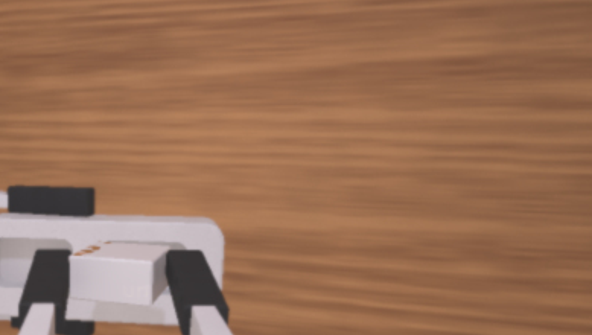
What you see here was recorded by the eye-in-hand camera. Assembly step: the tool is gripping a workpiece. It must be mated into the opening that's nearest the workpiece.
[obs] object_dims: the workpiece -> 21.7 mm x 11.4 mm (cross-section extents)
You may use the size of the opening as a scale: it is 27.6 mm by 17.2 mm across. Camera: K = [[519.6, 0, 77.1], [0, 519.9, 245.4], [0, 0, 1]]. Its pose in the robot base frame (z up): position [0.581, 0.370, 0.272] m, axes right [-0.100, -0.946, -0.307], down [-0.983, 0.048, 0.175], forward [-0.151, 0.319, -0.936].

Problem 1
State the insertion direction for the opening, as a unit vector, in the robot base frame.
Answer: [0.01, 0.14, -0.99]
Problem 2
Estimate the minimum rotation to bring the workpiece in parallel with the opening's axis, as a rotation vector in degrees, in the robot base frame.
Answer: [11, -1, 0]
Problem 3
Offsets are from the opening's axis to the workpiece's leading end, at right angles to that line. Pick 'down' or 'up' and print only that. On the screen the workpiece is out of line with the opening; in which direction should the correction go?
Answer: down
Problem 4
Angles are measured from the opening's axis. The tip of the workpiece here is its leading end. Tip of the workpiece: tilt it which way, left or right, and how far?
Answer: 11° to the left
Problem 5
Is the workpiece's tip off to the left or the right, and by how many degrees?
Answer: The right, 11°
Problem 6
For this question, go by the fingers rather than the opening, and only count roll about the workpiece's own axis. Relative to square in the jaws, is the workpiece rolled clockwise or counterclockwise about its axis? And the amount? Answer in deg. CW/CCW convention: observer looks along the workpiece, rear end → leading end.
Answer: 0 degrees
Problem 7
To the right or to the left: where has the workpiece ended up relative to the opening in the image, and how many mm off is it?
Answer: To the left, 2.2 mm
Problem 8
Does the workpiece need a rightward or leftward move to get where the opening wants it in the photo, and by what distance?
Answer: Rightward, 2.2 mm
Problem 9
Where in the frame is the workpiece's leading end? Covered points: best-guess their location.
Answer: (132,262)
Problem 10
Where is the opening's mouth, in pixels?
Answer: (143,267)
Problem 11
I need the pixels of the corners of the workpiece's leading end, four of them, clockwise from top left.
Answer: (98,243), (169,247), (168,283), (98,277)
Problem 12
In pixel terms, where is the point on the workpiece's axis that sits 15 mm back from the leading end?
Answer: (117,274)
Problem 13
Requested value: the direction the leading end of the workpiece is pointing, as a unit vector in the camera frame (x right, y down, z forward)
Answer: [0.36, -0.17, 0.92]
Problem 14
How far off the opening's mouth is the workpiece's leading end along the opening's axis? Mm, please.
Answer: Unclear from nearly end-on: about 10 to 28 mm. A look from the side would help.
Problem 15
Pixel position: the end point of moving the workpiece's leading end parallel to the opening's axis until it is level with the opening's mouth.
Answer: (136,251)
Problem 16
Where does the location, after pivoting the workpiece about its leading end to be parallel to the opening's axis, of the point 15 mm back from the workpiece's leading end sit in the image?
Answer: (128,275)
